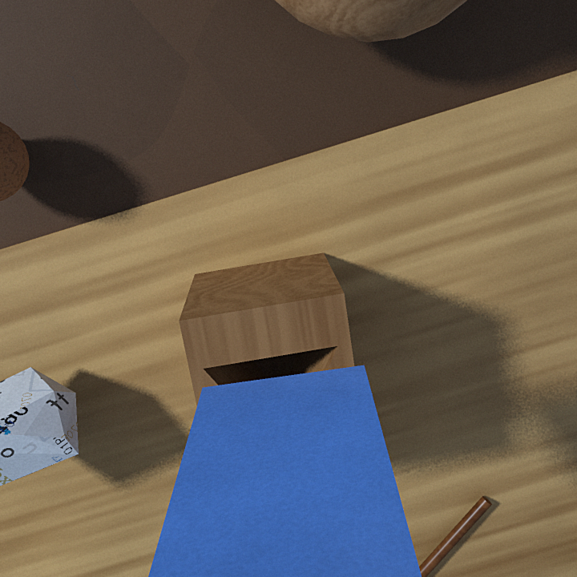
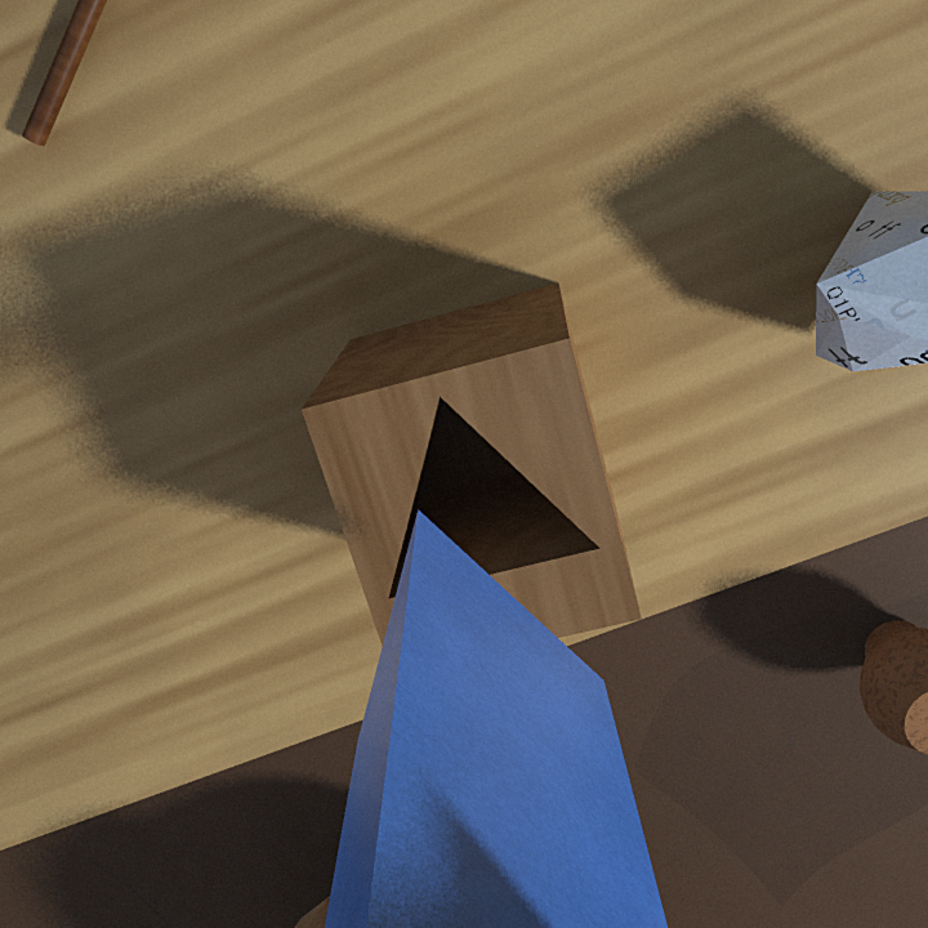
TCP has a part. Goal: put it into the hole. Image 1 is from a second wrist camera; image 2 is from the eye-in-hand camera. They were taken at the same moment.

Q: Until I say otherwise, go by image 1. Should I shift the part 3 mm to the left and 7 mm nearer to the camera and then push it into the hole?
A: No. That move goes the wrong way. Tilt the part's rear end 3° to the right, pivoting on its leading end. Shift the part 3 mm to the left and 7 mm further from the camera. Then slide it straight in.
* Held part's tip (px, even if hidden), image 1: (289, 416)
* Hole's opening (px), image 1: (276, 393)
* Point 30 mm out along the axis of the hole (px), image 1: (281, 447)
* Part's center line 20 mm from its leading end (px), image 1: (290, 464)
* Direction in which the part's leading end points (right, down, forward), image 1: [0.00, -0.29, 0.96]
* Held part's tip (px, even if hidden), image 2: (460, 642)
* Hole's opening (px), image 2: (475, 516)
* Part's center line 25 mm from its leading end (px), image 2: (459, 739)
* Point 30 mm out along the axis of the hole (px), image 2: (466, 599)
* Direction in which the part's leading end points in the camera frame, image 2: [0.00, -0.29, 0.96]
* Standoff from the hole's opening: 29 mm
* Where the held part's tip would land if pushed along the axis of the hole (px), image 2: (469, 558)
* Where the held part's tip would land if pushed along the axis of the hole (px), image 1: (283, 368)

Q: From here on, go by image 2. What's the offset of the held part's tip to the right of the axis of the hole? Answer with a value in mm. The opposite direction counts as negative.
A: 0
